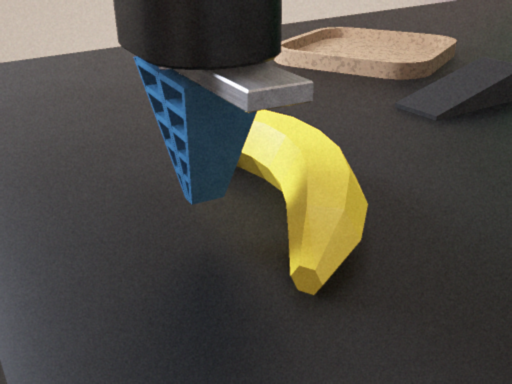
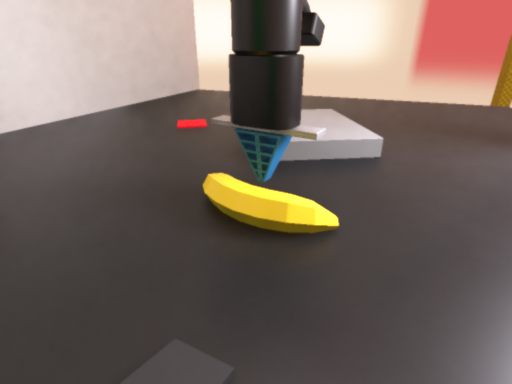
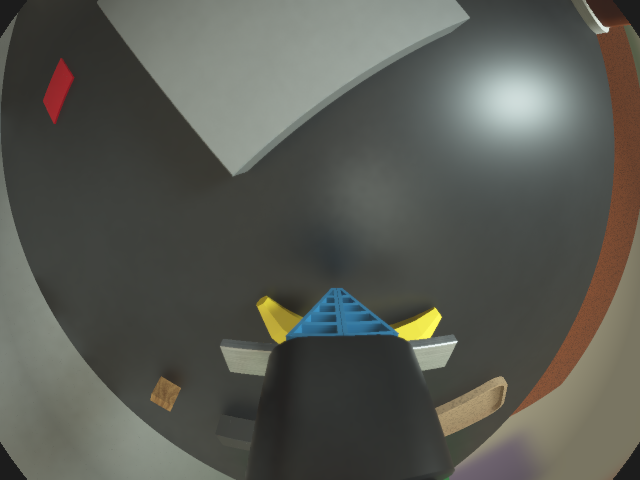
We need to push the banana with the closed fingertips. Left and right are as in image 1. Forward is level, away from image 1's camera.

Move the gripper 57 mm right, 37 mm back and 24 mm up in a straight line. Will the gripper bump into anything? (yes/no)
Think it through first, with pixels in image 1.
Path of the gripper's tip: [204, 197] to [372, 180]
Height above the table: 16 mm to 40 mm
Nothing is in the way.
Answer: no
